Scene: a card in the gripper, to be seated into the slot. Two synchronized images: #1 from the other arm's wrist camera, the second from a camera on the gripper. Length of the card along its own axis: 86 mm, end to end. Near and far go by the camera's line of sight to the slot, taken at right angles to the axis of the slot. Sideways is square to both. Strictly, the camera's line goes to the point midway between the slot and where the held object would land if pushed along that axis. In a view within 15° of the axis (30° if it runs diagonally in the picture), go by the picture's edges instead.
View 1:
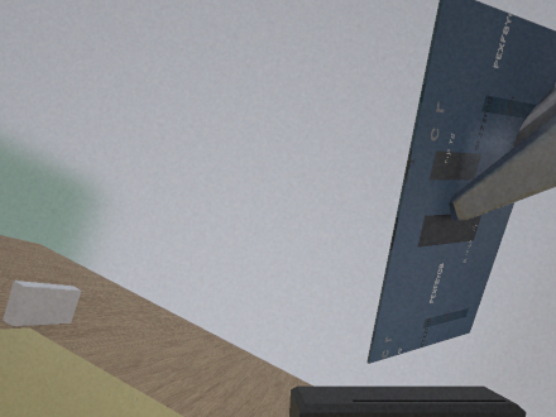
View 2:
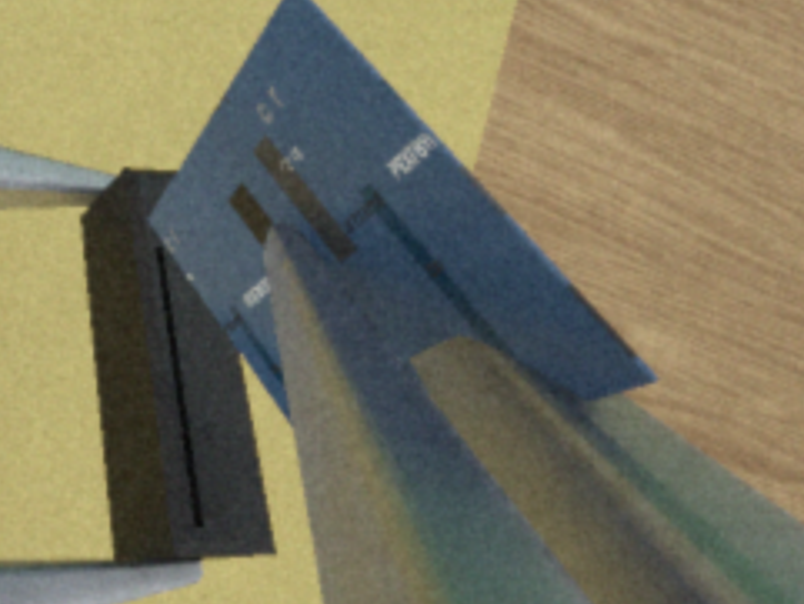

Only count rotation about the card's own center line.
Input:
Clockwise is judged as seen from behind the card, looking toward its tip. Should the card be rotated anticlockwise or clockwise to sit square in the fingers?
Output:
clockwise
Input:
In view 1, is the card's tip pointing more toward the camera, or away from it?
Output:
away
